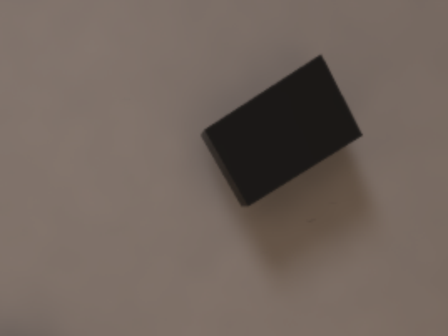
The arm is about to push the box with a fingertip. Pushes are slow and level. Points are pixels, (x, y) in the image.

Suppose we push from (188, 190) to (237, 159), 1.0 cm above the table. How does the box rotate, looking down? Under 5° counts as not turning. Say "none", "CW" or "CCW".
none
